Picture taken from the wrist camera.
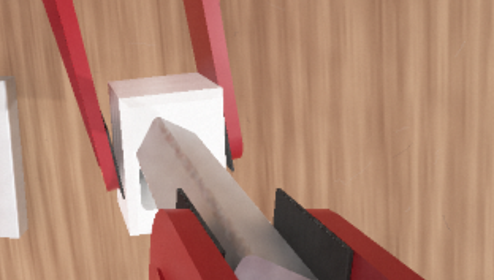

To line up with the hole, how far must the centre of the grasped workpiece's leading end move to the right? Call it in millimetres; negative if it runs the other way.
+2.4
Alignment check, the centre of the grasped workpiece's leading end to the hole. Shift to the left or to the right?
right
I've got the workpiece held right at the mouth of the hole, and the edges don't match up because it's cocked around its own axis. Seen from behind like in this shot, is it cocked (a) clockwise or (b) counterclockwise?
a
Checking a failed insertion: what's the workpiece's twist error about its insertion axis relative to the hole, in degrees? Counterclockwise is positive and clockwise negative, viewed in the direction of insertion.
-31°
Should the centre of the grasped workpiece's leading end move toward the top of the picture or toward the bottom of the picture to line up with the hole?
down
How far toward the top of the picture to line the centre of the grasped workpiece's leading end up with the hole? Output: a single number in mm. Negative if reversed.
-15.2
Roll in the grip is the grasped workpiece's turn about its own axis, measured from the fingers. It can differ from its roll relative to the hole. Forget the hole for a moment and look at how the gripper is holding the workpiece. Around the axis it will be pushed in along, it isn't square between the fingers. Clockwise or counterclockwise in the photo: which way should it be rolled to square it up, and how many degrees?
counterclockwise, 24 degrees
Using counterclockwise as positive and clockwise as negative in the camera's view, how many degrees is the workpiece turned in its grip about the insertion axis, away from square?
-24°
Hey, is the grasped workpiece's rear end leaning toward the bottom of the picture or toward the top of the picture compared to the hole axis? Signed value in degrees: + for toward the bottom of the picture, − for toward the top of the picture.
0
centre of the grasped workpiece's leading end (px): (166, 146)
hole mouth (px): (164, 186)
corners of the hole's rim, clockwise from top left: (138, 165), (186, 160), (189, 206), (141, 211)
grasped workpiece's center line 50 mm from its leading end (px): (216, 228)
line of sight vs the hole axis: 24 deg
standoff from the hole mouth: 11.2 mm
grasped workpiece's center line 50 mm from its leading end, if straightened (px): (227, 226)
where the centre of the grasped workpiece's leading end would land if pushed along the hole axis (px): (157, 134)
